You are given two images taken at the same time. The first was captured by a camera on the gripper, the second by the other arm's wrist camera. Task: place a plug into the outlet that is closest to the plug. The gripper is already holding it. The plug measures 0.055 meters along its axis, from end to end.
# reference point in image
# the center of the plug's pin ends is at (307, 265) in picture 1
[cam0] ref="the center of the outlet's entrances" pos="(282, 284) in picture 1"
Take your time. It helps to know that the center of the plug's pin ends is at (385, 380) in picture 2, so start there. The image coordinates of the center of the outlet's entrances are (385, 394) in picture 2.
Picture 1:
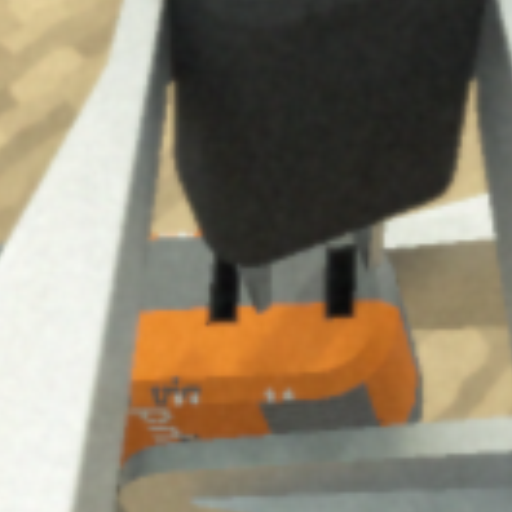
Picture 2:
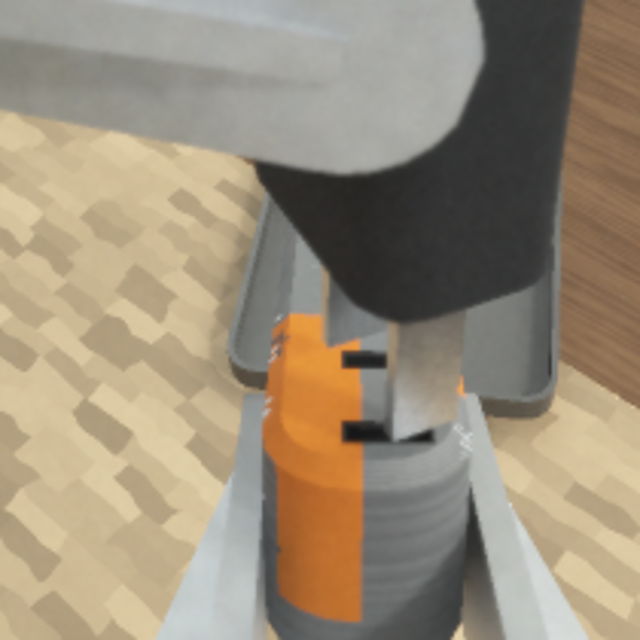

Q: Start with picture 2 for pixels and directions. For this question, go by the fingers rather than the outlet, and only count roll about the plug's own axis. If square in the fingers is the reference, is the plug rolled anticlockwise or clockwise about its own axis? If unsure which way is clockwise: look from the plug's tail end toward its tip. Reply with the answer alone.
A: anticlockwise
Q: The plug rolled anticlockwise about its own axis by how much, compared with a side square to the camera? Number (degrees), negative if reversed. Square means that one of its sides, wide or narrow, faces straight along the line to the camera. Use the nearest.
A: 29.7
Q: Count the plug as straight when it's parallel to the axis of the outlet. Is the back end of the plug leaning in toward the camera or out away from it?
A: toward
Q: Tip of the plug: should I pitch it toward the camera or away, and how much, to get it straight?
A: Toward, 13.0°
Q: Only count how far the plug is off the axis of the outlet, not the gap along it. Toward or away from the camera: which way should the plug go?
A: Away from the camera
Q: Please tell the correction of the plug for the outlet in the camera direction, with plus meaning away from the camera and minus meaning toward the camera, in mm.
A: +3.4 mm
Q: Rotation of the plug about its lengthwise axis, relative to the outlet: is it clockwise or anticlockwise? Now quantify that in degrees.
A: anticlockwise, 26.1 degrees
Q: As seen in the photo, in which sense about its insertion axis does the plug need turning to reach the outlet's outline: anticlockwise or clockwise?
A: clockwise
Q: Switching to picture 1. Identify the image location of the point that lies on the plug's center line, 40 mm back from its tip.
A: (325, 23)
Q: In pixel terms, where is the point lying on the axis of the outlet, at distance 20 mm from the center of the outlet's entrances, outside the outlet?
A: (243, 177)
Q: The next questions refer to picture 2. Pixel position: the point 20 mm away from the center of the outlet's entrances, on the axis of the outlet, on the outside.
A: (389, 198)
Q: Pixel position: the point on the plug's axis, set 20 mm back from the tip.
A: (393, 200)
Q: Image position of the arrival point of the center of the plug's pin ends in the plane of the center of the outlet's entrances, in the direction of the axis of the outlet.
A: (385, 414)
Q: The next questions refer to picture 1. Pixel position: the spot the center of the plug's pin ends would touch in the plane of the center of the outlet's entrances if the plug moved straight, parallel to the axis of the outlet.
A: (313, 283)
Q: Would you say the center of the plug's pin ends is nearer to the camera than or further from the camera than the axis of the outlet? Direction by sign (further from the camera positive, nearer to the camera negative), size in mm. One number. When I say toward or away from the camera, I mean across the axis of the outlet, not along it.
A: -1.4
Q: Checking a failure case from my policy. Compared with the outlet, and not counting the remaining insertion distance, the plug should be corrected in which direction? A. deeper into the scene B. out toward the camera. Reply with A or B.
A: A
